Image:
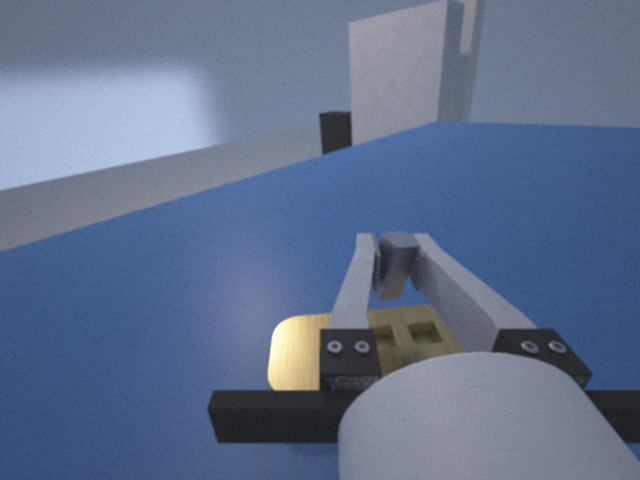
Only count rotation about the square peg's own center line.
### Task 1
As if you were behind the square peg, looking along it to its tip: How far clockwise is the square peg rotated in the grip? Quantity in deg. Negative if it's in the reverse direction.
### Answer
-21
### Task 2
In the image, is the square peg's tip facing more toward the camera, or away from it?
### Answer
Away
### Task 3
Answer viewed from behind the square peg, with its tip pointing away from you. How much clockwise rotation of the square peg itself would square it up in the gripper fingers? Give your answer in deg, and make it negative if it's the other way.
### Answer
21
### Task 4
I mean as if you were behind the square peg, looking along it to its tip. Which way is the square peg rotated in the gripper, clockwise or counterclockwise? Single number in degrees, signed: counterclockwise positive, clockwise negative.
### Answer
21
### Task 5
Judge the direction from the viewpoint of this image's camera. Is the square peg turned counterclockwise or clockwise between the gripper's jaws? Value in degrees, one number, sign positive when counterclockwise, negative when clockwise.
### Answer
21
